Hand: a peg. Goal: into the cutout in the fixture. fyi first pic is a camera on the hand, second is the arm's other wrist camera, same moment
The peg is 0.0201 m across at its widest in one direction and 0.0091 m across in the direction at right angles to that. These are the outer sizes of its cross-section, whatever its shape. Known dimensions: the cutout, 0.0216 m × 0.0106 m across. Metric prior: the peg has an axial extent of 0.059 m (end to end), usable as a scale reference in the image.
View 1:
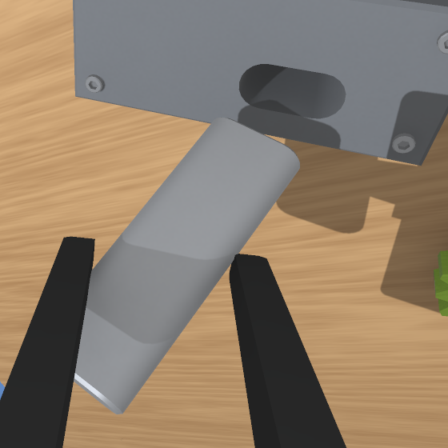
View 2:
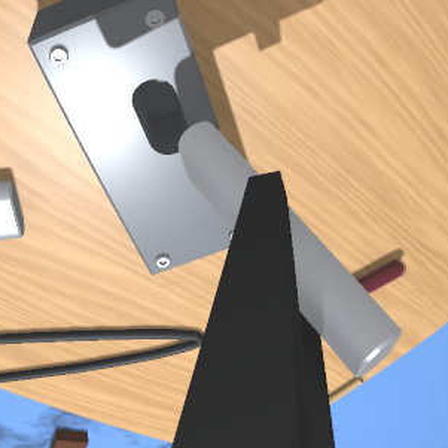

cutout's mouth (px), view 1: (290, 91)
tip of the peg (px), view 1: (256, 143)
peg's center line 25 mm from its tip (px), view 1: (186, 233)
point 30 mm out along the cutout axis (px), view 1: (272, 178)
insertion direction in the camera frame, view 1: [0.34, -0.65, 0.68]
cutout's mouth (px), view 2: (162, 118)
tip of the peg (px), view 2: (198, 151)
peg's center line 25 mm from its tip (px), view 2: (266, 228)
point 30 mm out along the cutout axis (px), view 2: (179, 193)
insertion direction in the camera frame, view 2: [-0.20, -0.63, 0.75]
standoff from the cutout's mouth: 12.3 mm
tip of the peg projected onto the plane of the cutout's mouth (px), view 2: (190, 124)
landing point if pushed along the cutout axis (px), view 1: (264, 111)

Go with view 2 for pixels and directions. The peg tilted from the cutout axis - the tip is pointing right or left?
left

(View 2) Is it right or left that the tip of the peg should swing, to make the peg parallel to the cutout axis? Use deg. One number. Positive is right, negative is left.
21.1

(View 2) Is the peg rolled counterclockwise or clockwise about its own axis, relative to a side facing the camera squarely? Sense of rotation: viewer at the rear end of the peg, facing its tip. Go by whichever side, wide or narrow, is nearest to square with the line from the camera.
clockwise

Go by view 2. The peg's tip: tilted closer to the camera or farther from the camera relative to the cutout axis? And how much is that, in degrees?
18.7° closer

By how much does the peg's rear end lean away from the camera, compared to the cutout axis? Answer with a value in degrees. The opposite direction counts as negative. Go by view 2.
18.7

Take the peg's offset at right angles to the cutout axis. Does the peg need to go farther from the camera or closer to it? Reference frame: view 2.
Closer to the camera, by 3.6 mm.

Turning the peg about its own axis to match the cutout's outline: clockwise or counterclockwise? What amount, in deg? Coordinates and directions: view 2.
0.3° counterclockwise

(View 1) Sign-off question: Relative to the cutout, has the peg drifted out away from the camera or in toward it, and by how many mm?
Out away from the camera, 5.7 mm

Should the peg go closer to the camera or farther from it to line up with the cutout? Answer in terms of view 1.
Closer
